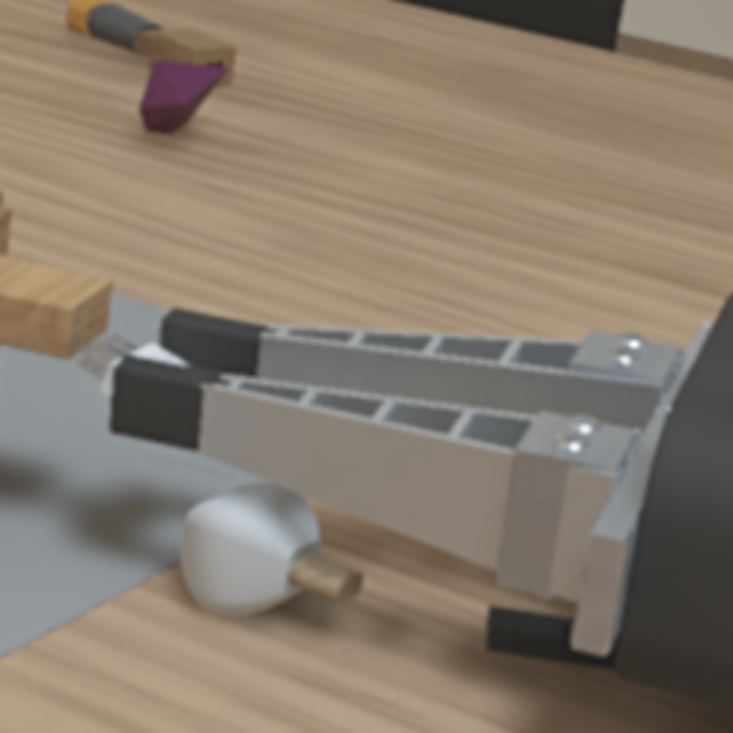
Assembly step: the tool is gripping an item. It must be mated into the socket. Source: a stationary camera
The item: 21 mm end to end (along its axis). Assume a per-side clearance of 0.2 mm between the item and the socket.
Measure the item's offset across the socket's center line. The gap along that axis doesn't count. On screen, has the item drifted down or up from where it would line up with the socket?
Down
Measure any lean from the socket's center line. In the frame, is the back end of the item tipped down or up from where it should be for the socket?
down
